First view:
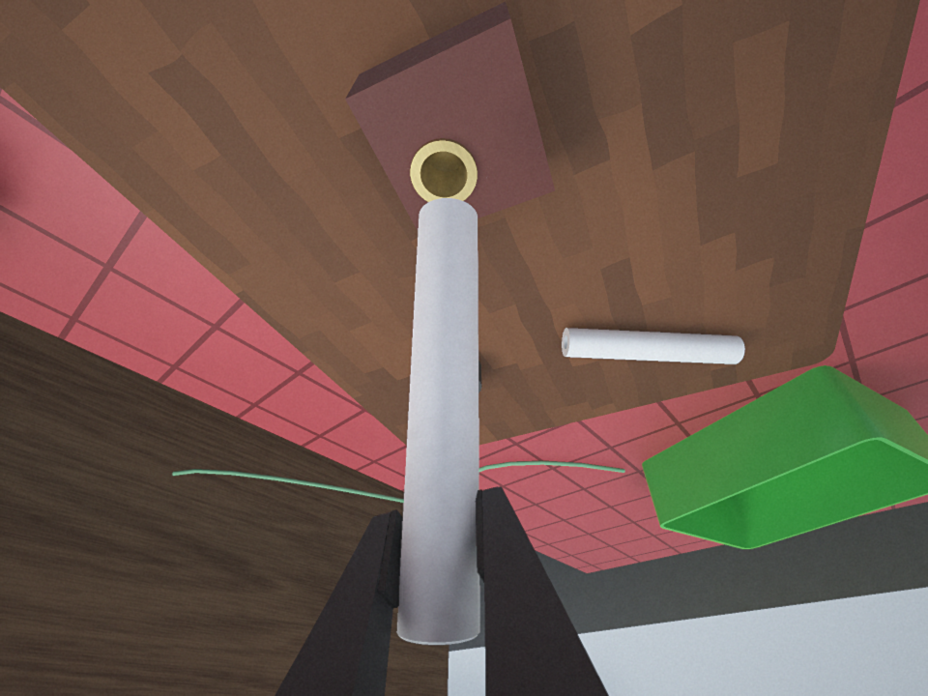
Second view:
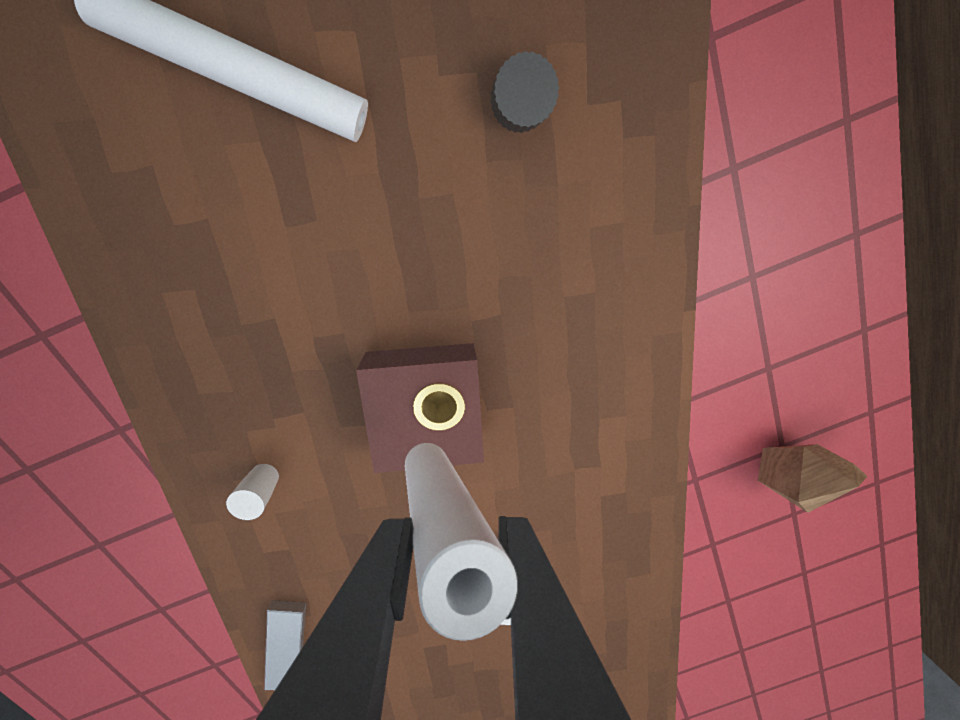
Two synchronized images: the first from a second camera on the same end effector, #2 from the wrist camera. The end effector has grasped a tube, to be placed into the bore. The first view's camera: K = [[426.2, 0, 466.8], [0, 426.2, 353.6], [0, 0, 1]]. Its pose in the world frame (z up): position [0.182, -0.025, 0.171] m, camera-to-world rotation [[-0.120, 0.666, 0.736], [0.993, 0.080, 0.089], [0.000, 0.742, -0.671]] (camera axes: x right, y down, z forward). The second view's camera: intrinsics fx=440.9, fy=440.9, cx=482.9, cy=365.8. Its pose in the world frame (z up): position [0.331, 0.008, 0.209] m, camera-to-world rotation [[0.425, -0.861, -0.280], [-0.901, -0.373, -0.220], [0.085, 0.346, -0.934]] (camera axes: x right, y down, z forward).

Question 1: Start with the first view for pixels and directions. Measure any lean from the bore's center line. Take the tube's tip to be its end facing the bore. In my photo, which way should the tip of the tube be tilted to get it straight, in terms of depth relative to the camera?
Away from the camera
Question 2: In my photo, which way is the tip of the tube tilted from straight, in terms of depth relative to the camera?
Toward the camera
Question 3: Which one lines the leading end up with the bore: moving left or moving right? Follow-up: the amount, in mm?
Left, 2 mm
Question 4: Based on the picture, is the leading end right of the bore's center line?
Yes
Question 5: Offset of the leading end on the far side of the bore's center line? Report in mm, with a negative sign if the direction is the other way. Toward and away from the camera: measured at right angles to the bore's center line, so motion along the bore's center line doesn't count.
-6
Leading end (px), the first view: [448, 218]
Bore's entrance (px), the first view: [443, 175]
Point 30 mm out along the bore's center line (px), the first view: [440, 221]
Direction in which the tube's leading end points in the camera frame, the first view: [0.00, -0.94, 0.35]
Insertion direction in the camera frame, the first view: [0.00, -0.74, 0.67]
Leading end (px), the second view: [426, 464]
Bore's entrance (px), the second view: [439, 407]
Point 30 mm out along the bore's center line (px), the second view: [438, 440]
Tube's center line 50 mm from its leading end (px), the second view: [439, 503]
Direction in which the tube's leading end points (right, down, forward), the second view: [-0.20, 0.01, 0.98]
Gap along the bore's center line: 38 mm
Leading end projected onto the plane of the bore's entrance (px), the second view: [429, 417]
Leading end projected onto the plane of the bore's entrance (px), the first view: [451, 157]
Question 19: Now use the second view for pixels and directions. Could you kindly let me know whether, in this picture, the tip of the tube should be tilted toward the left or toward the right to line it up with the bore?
The tip should be tilted toward the right.
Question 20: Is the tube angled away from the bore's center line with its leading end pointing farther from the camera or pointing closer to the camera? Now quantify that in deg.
Farther, 21 degrees
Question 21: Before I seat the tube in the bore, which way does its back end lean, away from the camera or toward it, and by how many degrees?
Toward the camera, by 21 degrees.
